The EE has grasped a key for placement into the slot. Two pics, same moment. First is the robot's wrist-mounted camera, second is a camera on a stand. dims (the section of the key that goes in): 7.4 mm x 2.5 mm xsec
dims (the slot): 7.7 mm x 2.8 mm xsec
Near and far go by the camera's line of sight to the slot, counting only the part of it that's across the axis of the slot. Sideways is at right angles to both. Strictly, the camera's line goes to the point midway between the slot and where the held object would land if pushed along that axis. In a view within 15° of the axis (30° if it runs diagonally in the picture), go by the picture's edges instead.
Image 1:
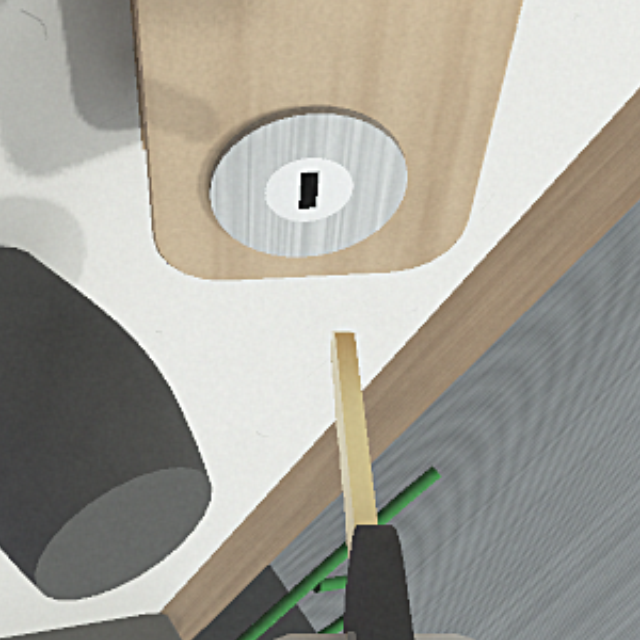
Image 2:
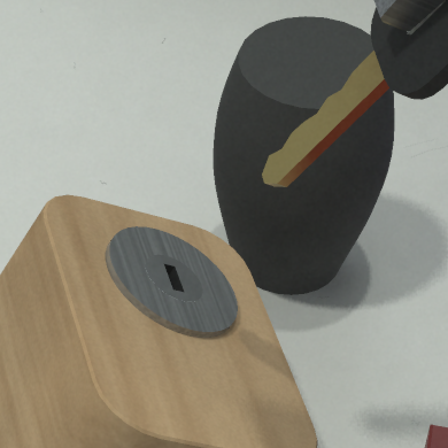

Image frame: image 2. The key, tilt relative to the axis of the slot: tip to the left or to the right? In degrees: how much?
left, 8°
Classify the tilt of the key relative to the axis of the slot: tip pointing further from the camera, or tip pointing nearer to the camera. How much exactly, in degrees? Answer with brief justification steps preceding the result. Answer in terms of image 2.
Tip at (268, 180)
30 mm back along its center line: (371, 78)
If it were straight, that would be at (356, 60)
The difference has a component of 4.2 px nearer to the camera
At about 2.22 px/mm, that's 4.2 / 2.22 = 1.9 mm
Its back end leans asin(1.9 / 30) = 4° that way, so its tip points further from the camera
Answer: further, 4°
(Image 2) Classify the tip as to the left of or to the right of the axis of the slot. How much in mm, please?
right, 3.6 mm
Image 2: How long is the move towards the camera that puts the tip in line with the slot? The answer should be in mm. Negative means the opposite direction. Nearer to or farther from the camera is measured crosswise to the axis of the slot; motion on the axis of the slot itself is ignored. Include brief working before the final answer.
Image 2: tip at (268, 180), slot at (174, 278)
Image 1: tip at (341, 337), slot at (308, 190)
Let g be the gap along the axis, d the offset away from image 2's camera, and s the offset to the right in image 2
s ≈ 3.6 mm
In image 2 it looks 25.6 mm out along the axis: 0.85 g + 0.52 d = 25.6
In image 1 it looks 1.0 mm across the axis (right is positive): -0.74 d - 0.67 s = 1.0
Solving: g = 32.9 mm, d = -4.6 mm
Answer: -4.6
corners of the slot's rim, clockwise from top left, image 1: (301, 172), (319, 171), (316, 207), (298, 208)
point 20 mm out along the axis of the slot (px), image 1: (325, 290)
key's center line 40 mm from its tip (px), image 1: (370, 618)
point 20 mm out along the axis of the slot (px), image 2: (224, 208)
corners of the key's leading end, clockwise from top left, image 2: (261, 174), (271, 177), (274, 186), (264, 183)
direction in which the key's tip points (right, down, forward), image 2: [-0.49, 0.57, 0.66]
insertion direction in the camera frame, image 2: [-0.41, 0.69, 0.60]
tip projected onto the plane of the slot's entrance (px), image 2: (181, 298)
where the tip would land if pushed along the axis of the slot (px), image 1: (311, 162)
